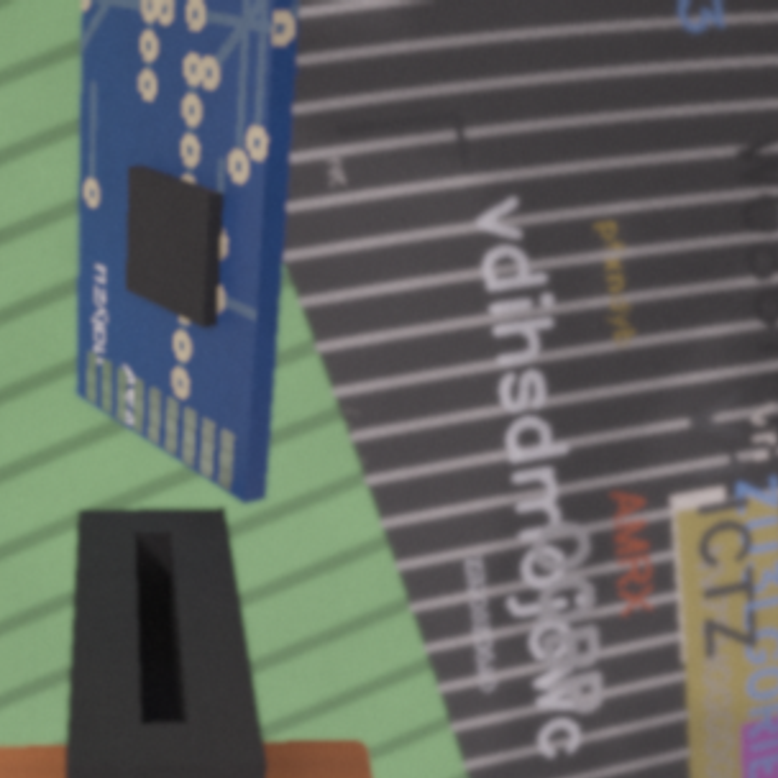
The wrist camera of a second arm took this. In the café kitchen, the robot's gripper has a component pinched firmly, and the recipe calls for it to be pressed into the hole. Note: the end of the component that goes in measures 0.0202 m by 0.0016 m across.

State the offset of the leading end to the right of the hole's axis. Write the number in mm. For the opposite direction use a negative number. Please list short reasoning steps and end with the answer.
Leading end at (163, 444), hole at (157, 616)
Gap along the axis ≈ 1.9 mm
Pushed straight in, it lands at (163, 472)
Its miss has a component of 6.9 px to the right
Scale that way ≈ 17.14 px/mm
Offset = 6.9 / 17.14 = 0.4 mm
Answer: 0.4
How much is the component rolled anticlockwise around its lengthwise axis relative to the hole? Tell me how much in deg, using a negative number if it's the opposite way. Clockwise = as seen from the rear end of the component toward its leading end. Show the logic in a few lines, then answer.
Across its leading end, its midline runs from (152, 446) to (174, 442)
Matched to the hole, that would run from (151, 444) to (176, 444)
So it's rolled about 30° anticlockwise
Answer: 30
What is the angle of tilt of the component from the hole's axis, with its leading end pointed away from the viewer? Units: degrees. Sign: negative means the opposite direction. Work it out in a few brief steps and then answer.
If it were straight, the component would be seen about 68° from end-on
It's seen about 68° from end-on
Its rear end leans 68 - 68 = 0°
Answer: 0
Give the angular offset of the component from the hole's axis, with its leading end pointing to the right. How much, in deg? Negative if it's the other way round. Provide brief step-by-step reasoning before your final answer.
Leading end at (163, 444)
20 mm back along its center line: (175, 136)
If it were straight, that would be at (160, 134)
The difference has a component of 14.6 px to the right
At about 17.05 px/mm, that's 14.6 / 17.05 = 0.9 mm
Its rear end leans asin(0.9 / 20) = 3° that way, so its leading end points to the left
Answer: -3
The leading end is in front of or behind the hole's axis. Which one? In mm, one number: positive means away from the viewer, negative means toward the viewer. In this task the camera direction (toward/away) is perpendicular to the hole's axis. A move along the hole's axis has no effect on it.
19.5
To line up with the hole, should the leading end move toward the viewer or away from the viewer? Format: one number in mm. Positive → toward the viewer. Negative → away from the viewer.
19.5
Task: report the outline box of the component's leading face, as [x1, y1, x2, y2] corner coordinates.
[76, 393, 265, 506]
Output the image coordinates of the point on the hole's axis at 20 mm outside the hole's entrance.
(154, 240)
